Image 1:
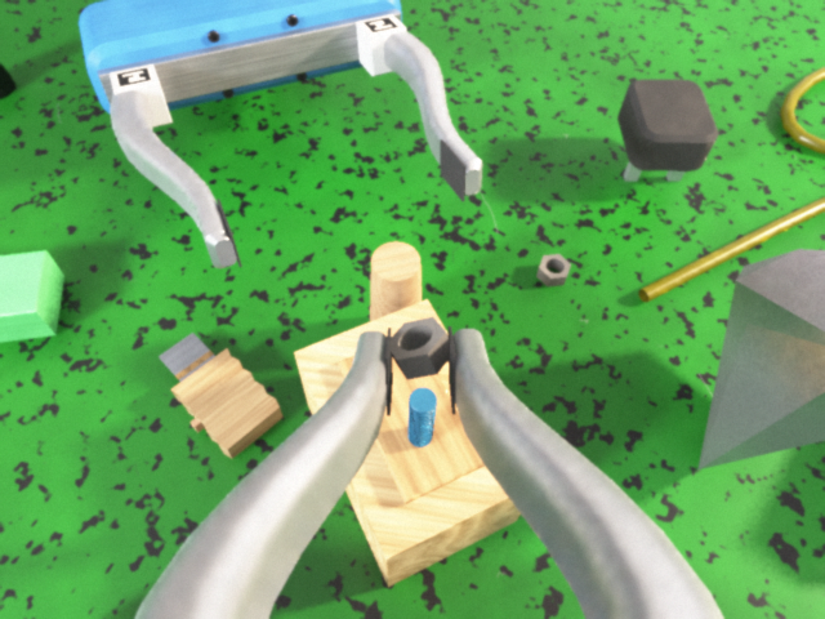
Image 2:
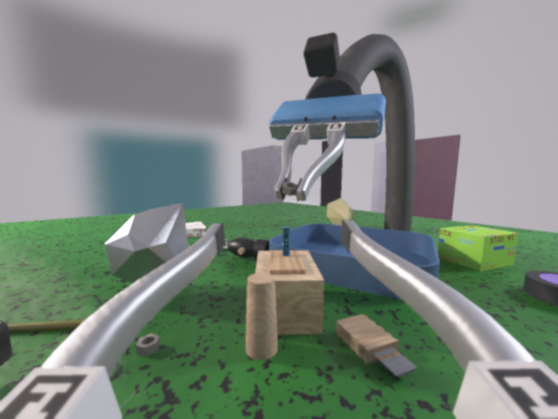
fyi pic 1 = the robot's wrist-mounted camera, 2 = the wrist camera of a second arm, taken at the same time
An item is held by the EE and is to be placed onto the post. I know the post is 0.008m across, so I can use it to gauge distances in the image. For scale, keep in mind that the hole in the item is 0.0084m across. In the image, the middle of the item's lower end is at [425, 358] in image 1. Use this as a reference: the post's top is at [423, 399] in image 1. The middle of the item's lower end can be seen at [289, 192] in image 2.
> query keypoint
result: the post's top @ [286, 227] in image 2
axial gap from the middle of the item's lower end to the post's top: 31.5 mm
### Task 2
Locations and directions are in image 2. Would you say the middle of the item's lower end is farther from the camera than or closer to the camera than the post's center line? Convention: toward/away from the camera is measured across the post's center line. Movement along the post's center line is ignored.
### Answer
farther
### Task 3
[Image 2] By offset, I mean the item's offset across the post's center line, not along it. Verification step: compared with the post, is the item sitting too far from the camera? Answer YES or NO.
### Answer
YES
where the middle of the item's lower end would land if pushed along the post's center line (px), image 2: [288, 226]
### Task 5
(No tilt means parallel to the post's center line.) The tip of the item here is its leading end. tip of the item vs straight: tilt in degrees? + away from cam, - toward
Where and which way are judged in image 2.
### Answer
+26.5°
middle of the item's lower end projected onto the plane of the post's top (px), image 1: [421, 413]
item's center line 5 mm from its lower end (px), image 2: [290, 187]
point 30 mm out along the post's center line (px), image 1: [427, 345]
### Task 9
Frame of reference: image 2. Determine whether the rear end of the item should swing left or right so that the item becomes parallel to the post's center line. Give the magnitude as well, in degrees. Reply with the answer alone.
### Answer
13.0° left
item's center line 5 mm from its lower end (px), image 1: [418, 343]
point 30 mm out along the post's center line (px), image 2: [286, 193]
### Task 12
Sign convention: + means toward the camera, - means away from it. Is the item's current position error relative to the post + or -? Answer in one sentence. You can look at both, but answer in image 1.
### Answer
The error is +.
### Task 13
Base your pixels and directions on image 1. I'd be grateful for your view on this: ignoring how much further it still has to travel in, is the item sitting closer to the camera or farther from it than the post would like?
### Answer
closer
